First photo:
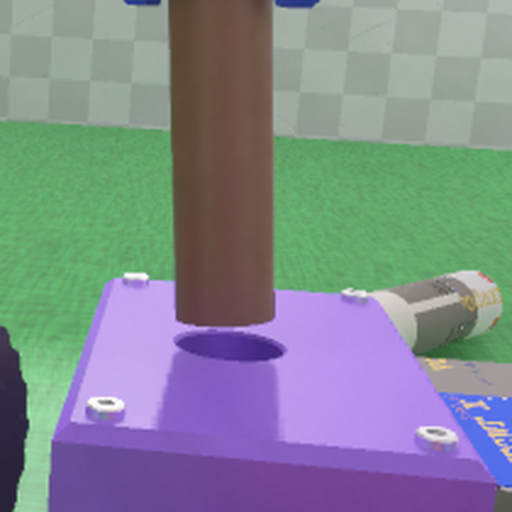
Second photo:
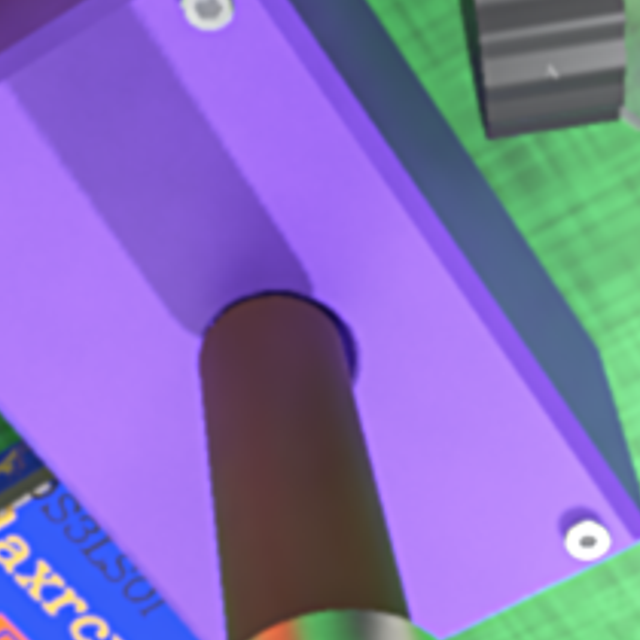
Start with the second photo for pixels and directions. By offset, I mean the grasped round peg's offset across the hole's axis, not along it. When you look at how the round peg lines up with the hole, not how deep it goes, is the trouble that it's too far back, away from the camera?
No
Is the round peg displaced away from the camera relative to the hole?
No
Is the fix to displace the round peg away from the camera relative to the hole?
Yes
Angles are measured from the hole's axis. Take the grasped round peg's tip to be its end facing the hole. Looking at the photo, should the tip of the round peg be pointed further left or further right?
It should be pointed further right.
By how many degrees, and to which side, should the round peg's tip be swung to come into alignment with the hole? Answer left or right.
7 degrees, right
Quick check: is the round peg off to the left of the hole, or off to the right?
It's off to the left.
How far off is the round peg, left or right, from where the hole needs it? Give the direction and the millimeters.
0.8 mm left
